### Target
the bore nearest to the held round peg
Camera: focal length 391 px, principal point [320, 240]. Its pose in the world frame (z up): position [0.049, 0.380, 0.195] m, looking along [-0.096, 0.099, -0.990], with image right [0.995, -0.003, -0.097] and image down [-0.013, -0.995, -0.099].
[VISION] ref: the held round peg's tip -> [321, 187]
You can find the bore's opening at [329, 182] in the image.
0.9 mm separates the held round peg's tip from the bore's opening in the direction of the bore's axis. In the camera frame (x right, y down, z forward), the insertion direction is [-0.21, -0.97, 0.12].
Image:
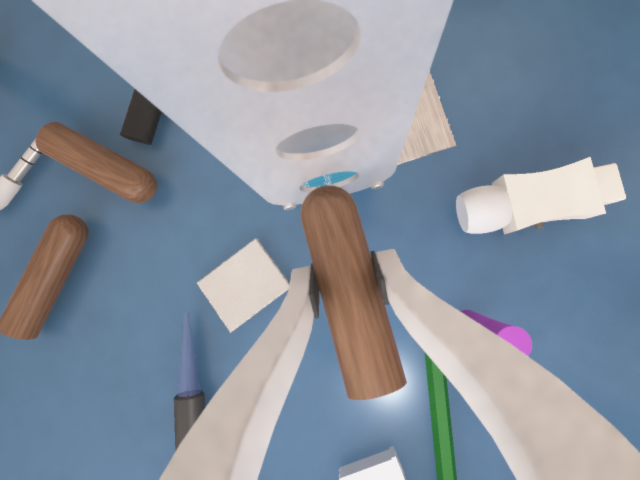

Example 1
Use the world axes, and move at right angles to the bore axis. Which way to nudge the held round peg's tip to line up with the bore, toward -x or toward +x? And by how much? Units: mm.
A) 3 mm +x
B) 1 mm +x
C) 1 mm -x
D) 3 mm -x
A
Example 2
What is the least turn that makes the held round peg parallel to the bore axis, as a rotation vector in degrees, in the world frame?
[0, 0, -3]
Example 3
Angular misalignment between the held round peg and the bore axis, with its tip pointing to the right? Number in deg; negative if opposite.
-3
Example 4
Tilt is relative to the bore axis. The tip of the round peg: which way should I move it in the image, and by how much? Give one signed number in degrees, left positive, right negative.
-3°
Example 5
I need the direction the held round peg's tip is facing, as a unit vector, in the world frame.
[-0.26, 0.97, -0.01]
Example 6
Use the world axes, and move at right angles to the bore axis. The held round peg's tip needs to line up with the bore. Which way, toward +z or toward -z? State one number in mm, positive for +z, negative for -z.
1
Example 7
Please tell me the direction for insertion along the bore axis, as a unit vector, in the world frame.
[-0.21, 0.98, 0.00]
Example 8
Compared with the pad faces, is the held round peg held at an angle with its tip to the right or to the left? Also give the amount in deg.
4° left
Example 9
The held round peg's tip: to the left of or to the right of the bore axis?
Left
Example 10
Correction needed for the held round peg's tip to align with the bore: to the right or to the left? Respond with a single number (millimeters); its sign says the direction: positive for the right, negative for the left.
3
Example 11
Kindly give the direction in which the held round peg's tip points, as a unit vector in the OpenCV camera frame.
[-0.26, -0.96, 0.13]
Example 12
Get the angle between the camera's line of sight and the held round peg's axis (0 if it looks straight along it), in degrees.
75
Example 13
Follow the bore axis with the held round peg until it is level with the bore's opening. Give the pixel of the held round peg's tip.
[321, 185]
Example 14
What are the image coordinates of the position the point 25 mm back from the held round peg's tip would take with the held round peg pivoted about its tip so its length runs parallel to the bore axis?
[338, 262]
